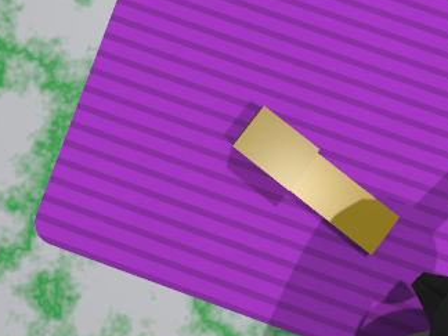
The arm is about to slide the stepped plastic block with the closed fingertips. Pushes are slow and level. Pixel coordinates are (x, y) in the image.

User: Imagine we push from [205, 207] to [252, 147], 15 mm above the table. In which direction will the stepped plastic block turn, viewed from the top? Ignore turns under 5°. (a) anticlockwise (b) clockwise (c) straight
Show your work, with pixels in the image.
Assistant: In the image, it goes mostly up.
The center of mass is at [294, 163].
The push's line passes left of the center of mass.
Pushing up, left of the center of mass, turns it clockwise.
Answer: b
